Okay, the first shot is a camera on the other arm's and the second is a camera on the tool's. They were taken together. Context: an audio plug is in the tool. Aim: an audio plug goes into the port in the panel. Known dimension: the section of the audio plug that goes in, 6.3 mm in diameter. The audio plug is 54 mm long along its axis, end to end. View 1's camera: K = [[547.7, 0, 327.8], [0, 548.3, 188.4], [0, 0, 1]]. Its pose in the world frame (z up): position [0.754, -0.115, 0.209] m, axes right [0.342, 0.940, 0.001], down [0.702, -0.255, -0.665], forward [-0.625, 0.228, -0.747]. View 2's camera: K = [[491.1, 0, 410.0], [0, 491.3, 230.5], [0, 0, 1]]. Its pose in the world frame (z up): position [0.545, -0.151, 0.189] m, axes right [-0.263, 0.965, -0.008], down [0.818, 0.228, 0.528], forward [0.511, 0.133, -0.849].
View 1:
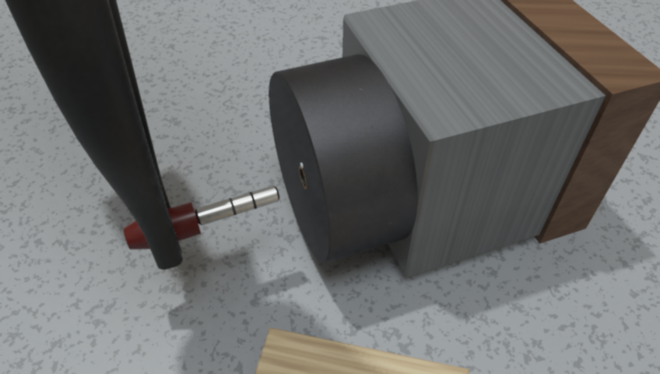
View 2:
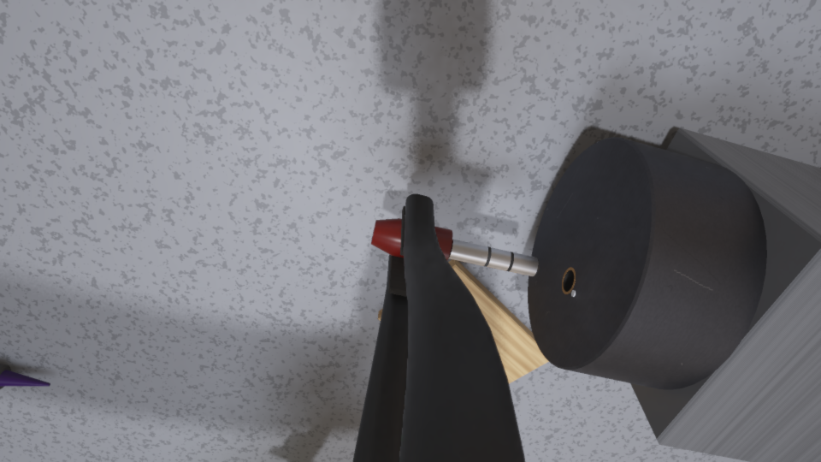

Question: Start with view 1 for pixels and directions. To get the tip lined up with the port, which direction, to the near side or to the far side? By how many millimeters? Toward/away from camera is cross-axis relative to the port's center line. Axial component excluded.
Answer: Near side, 3 mm
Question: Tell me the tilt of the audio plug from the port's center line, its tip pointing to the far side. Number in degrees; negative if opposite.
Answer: 0.3
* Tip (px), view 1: (277, 192)
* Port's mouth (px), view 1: (302, 177)
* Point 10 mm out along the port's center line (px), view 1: (276, 184)
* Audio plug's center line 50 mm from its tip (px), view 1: (138, 235)
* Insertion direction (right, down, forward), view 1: [0.94, -0.25, 0.23]
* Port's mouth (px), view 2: (568, 280)
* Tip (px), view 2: (536, 267)
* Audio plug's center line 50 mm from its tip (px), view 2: (385, 234)
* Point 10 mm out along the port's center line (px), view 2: (539, 274)
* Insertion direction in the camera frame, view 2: [0.96, 0.23, 0.13]
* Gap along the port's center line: 10 mm
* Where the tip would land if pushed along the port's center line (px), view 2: (564, 274)
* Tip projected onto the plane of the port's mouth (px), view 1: (303, 186)
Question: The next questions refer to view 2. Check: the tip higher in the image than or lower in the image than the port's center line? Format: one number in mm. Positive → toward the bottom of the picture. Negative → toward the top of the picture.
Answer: -2
